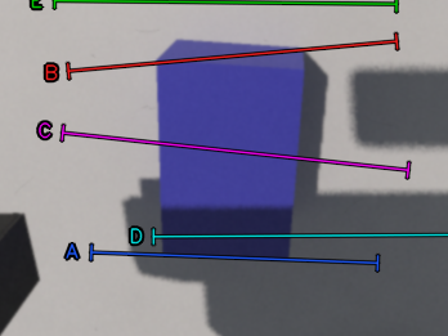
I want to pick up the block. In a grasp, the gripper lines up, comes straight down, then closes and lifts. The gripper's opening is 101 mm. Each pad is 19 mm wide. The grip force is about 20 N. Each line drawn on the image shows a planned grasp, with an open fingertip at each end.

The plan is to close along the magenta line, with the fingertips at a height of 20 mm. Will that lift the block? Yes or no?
Yes
